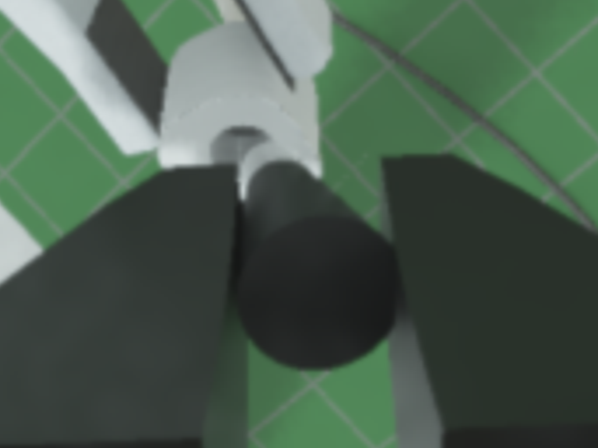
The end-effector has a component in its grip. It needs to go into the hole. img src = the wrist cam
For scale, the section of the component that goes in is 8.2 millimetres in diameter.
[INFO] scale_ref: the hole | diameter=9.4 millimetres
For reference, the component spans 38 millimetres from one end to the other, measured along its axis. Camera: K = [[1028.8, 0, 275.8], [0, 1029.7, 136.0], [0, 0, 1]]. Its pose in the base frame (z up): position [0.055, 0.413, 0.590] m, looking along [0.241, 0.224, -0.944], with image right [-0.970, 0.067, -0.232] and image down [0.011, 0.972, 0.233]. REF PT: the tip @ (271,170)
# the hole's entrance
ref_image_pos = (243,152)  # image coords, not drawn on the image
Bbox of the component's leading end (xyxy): [242, 142, 301, 198]
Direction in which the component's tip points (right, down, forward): [-0.13, -0.29, 0.95]
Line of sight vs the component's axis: 20 degrees
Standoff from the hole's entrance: 0.0059 m
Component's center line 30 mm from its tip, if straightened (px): (272,345)
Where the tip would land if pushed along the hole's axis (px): (271,143)
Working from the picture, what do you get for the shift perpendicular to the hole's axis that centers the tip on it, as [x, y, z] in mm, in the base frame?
[4.0, 1.2, 0.3]
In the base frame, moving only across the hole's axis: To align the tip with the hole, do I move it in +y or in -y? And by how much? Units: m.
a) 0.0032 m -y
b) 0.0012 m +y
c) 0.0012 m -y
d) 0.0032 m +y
b
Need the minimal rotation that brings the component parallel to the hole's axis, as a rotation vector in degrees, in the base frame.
[-18, 8, -8]
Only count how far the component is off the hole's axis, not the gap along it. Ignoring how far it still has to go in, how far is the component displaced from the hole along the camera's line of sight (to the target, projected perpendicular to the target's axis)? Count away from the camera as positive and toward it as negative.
-1.7 mm
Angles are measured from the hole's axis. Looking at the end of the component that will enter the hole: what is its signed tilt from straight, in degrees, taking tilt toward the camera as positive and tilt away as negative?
-20°
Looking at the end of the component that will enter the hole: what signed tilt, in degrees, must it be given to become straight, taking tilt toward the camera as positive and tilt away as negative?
20°
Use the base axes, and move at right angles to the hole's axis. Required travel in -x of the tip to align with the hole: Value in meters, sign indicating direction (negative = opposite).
-0.0040
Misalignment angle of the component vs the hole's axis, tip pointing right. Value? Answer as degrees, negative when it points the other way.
-7
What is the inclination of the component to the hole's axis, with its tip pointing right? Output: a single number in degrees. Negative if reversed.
-7
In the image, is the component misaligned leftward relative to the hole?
No
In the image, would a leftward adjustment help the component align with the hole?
Yes
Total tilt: 21 degrees
